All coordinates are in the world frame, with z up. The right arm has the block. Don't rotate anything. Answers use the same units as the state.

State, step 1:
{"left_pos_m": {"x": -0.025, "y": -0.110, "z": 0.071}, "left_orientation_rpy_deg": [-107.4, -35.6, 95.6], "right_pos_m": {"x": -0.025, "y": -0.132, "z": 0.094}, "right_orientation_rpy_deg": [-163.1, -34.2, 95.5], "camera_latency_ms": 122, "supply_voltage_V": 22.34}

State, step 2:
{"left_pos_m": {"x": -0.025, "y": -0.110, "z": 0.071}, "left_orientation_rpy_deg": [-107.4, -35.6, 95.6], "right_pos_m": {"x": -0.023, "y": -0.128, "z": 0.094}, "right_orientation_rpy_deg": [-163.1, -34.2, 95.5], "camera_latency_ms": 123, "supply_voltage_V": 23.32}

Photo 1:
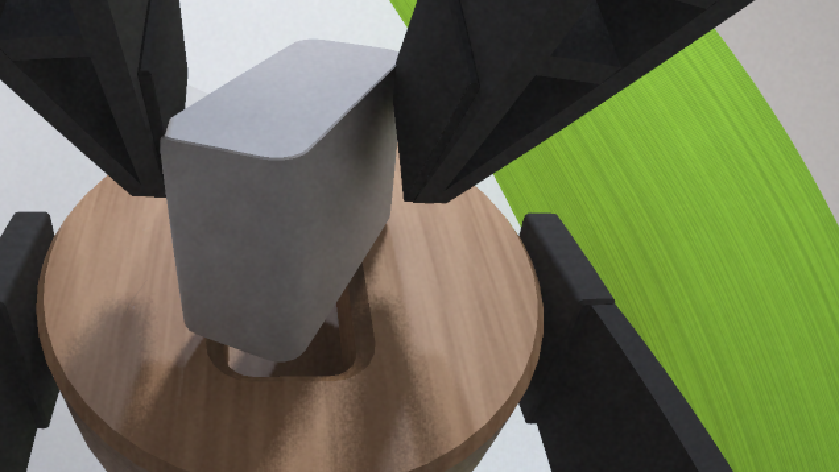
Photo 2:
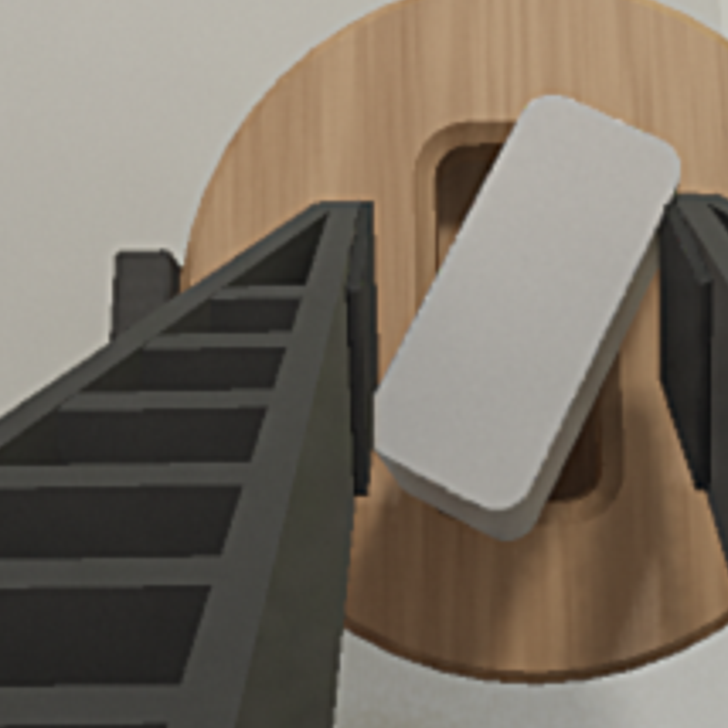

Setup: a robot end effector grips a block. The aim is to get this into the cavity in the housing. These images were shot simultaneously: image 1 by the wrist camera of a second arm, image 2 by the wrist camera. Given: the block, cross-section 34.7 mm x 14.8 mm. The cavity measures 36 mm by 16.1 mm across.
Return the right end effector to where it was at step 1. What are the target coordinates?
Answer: {"x": -0.025, "y": -0.132, "z": 0.094}
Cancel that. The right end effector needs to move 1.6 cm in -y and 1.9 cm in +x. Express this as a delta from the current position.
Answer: {"x": 0.019, "y": -0.016, "z": 0.000}
